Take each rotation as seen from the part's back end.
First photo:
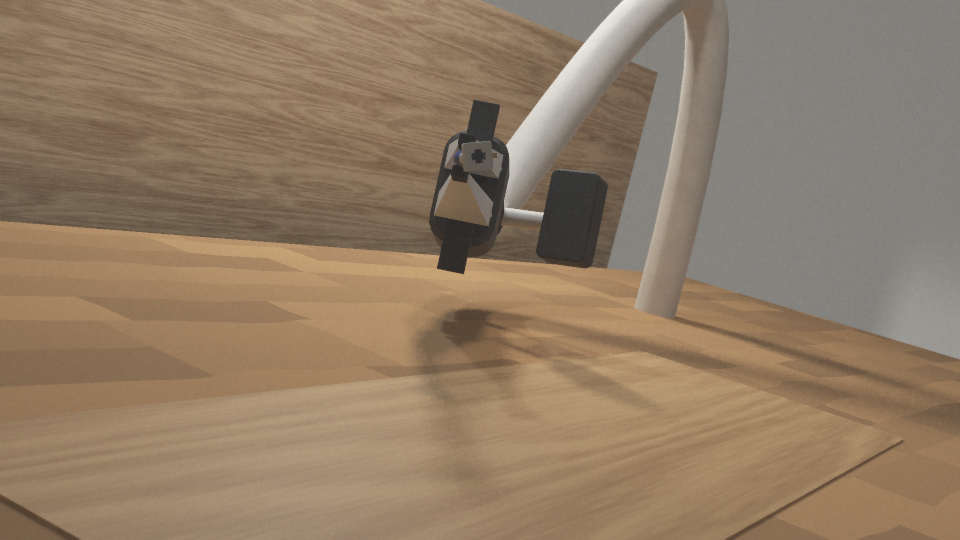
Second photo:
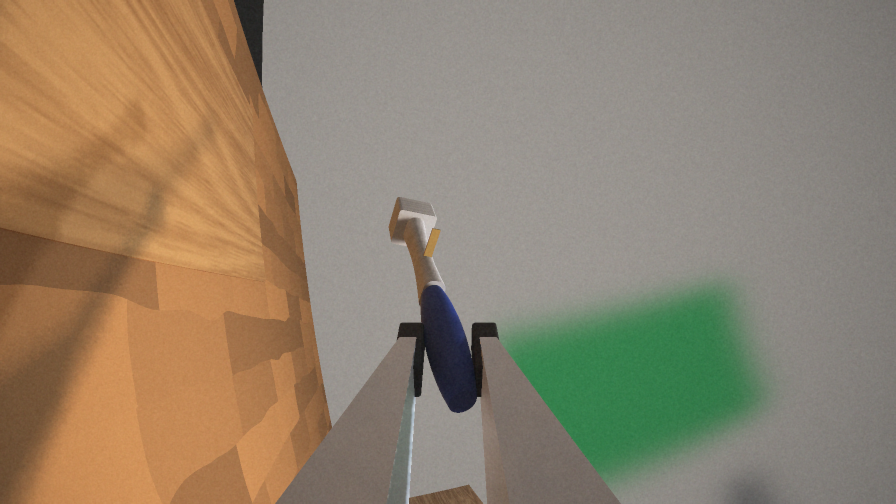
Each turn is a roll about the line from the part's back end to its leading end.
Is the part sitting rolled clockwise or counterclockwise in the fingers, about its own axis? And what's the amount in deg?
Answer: clockwise, 18.2°

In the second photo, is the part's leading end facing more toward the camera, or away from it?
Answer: away
